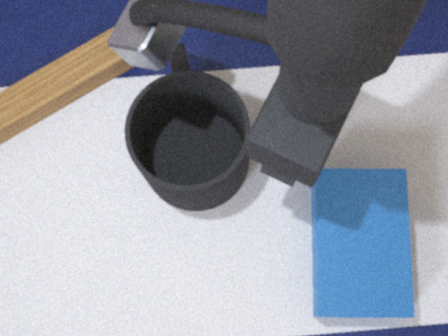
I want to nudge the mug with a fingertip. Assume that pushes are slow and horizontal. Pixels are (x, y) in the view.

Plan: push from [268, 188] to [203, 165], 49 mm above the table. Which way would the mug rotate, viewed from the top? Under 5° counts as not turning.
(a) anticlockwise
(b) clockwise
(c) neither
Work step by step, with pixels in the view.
In the view, it goes mostly left.
The center of mass is at [192, 141]. Projected to the push's height, it's at [190, 134].
The push's line passes below the center of mass.
Pushing left, below the center of mass, turns it clockwise.
Answer: b
